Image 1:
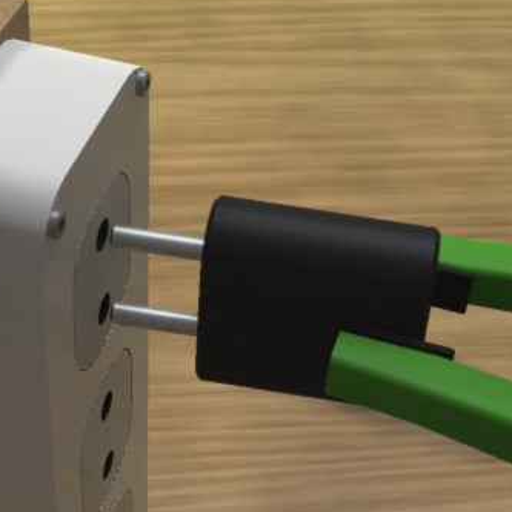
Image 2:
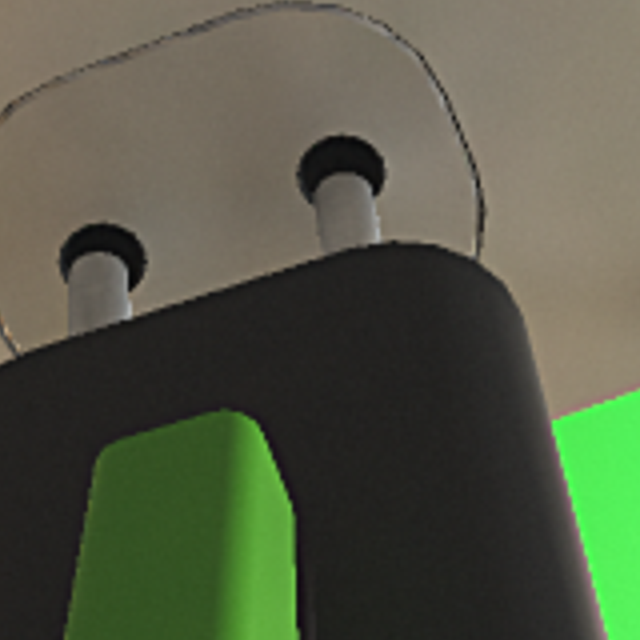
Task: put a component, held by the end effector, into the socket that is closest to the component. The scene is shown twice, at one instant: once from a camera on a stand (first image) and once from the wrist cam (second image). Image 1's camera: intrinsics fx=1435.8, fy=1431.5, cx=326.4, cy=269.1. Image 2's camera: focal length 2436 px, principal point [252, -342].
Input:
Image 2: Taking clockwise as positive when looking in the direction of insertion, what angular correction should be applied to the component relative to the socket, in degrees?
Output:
-2.5°

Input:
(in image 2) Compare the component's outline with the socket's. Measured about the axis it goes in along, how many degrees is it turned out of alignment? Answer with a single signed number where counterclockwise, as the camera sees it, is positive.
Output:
-2.5 degrees

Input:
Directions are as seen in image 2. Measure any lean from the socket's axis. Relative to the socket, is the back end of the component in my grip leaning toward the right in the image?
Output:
Yes

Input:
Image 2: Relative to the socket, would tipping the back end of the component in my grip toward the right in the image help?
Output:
No

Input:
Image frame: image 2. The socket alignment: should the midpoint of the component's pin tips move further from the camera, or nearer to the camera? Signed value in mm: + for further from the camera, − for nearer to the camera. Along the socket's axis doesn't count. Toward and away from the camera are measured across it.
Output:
-0.3

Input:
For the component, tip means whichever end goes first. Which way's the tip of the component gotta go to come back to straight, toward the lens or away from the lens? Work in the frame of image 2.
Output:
Away

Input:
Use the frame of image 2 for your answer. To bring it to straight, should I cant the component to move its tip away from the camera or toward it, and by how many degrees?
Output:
Tip away from the camera, 6.4°
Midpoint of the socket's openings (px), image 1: [103, 272]
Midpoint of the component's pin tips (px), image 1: [111, 274]
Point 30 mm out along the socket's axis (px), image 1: [256, 309]
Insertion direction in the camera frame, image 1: [-0.97, -0.23, 0.12]
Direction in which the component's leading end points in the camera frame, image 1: [-0.99, -0.15, 0.03]
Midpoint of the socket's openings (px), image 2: [221, 218]
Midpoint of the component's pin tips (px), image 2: [219, 233]
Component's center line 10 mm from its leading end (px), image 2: [227, 321]
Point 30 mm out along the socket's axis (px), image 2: [229, 464]
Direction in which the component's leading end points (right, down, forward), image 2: [-0.07, -0.39, 0.92]
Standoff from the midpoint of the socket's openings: 1.6 mm
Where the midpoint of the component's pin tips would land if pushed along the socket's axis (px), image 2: [219, 222]
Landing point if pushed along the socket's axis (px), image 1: [103, 273]
